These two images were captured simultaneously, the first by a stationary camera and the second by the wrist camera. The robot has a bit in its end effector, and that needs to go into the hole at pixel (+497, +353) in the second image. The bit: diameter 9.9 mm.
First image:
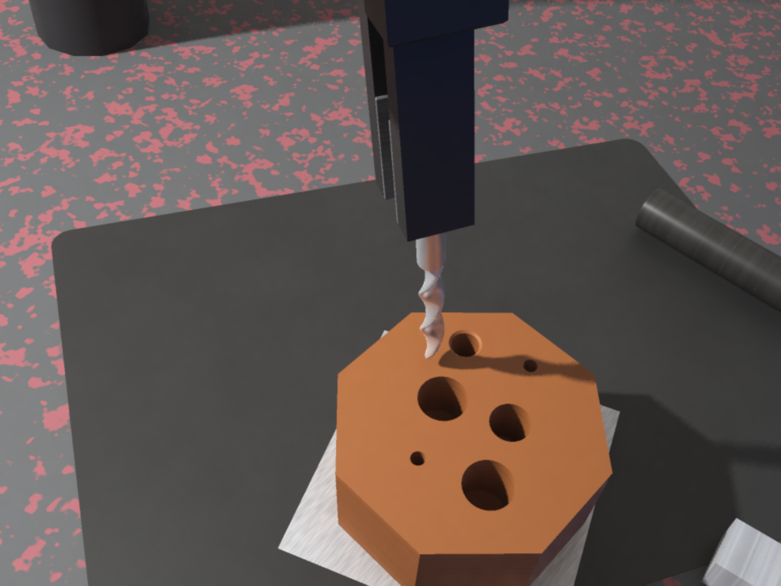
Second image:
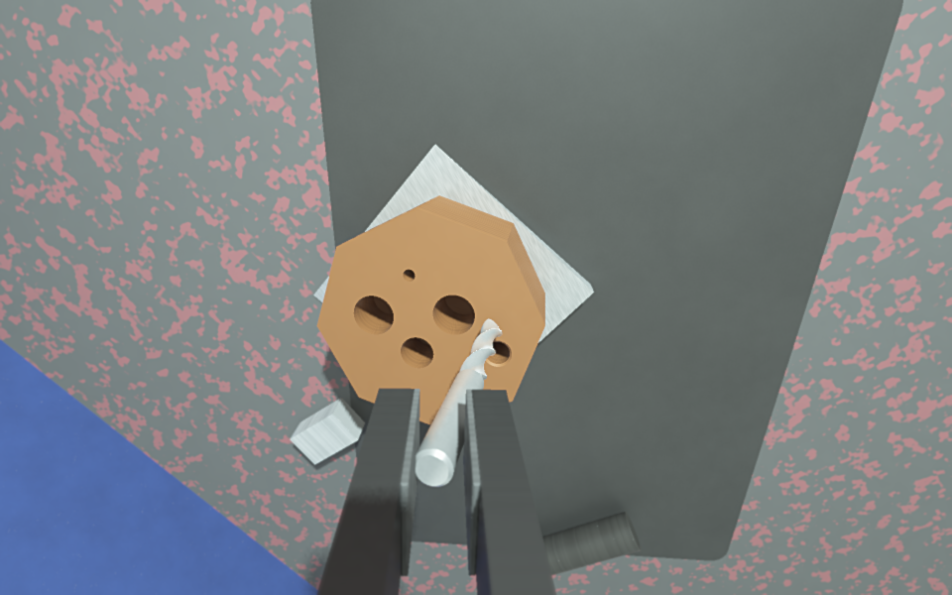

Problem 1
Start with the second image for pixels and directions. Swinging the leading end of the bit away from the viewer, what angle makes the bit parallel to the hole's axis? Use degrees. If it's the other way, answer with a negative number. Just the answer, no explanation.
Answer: -5
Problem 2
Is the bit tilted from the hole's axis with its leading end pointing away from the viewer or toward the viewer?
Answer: away
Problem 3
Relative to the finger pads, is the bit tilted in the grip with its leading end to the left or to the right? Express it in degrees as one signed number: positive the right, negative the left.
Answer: 13
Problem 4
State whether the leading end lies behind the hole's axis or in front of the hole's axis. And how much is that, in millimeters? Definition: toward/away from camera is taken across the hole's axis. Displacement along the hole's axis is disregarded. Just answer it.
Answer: 15.3 mm in front
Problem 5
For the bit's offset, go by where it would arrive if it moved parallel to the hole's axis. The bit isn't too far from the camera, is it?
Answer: No, it isn't.
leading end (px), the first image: (432,349)
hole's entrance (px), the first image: (465,343)
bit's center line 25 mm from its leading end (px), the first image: (431,317)
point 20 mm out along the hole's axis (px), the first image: (470,316)
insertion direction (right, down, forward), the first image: [-0.03, 0.59, 0.80]
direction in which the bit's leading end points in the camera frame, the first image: [0.04, 0.55, 0.83]
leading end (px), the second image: (493,327)
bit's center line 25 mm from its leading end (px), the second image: (485,345)
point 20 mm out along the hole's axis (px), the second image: (493,373)
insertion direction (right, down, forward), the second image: [0.14, -0.31, 0.94]
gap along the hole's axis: 5.8 mm
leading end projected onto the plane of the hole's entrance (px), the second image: (494,323)
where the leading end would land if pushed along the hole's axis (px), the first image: (431,357)
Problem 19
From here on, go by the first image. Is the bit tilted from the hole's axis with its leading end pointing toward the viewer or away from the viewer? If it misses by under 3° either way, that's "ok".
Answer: away
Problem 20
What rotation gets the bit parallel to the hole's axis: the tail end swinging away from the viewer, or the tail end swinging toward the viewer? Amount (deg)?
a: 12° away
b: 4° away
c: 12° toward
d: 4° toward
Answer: b
